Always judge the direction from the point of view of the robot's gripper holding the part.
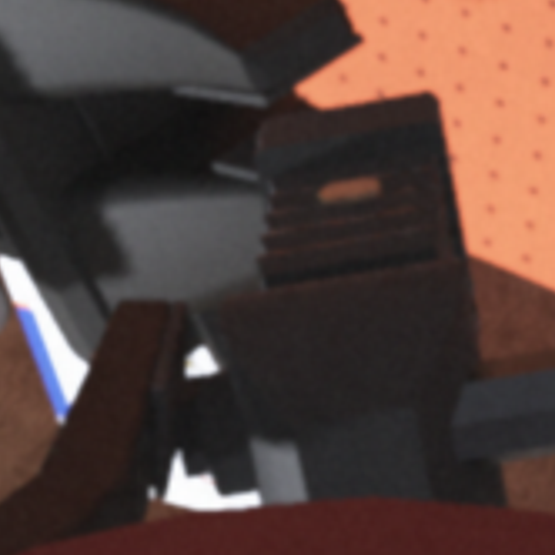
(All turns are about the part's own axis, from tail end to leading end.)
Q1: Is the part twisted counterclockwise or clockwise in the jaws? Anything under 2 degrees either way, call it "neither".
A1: counterclockwise
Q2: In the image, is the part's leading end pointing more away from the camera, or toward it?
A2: away
